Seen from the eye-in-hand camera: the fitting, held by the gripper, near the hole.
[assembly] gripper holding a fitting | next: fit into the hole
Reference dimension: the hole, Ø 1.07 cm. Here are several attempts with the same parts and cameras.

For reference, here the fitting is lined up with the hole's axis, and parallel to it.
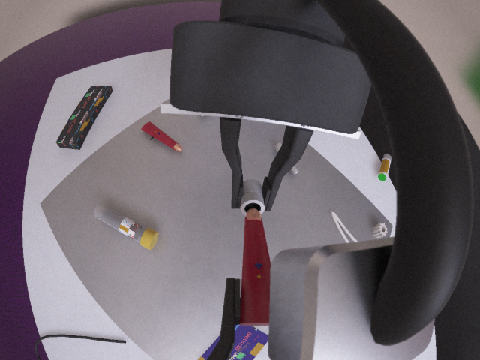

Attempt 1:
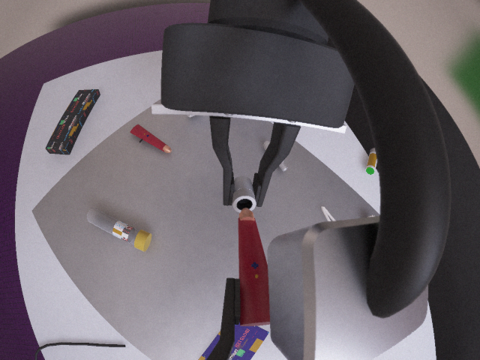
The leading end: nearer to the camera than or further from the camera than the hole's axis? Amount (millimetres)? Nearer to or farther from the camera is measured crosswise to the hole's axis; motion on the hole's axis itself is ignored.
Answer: 0 mm
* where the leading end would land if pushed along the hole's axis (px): (244, 204)

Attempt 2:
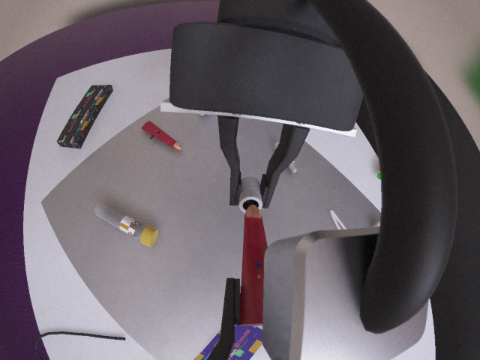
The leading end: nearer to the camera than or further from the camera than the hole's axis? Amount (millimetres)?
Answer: 3 mm nearer
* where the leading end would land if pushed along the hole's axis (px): (252, 202)

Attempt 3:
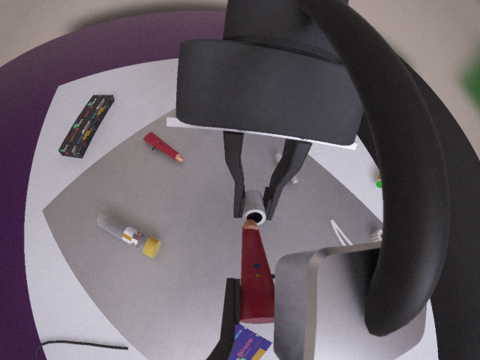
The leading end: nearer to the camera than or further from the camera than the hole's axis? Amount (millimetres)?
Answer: 2 mm further
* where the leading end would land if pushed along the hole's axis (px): (249, 220)

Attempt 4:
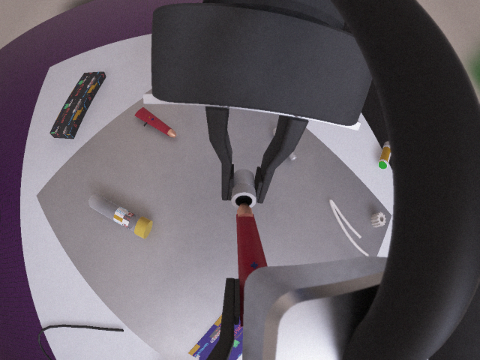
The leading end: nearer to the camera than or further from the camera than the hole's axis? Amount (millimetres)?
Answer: 3 mm further
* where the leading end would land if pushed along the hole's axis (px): (243, 204)

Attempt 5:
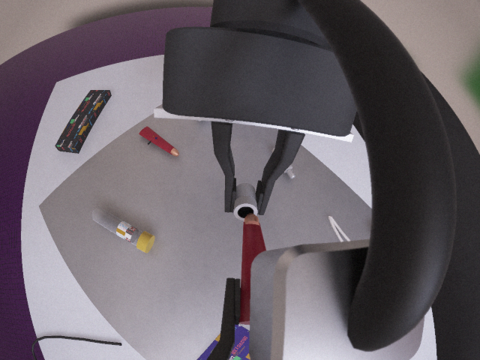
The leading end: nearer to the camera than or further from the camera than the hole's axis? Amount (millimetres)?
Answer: 3 mm further
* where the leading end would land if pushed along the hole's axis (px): (250, 215)

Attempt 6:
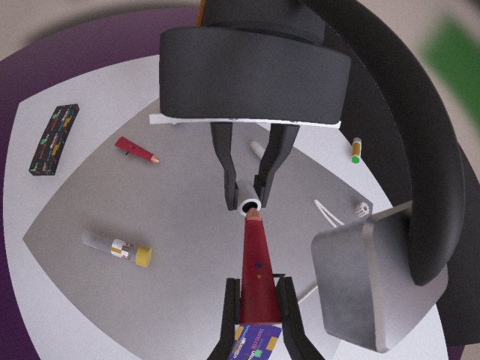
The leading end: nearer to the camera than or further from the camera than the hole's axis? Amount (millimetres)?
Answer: 1 mm nearer
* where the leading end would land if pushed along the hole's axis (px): (251, 205)
